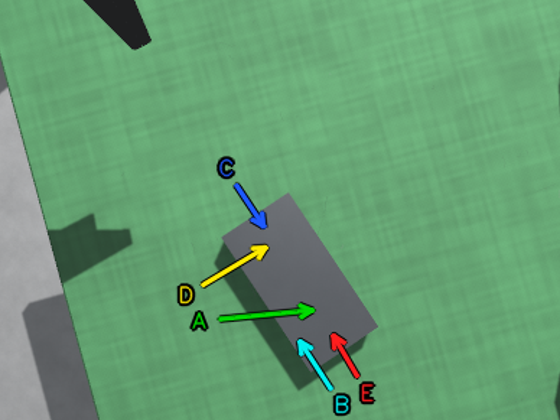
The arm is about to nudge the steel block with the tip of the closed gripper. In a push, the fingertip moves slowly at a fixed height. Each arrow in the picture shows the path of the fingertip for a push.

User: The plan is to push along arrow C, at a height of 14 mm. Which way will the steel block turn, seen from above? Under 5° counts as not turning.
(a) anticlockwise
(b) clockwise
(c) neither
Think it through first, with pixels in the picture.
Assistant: The push goes from (236, 185) to (263, 226).
In the picture, it goes mostly down.
The center of mass is at (299, 279).
The push's line passes through the center of mass.
Pushing down, through the center of mass, slides it with almost no turn.
Answer: c
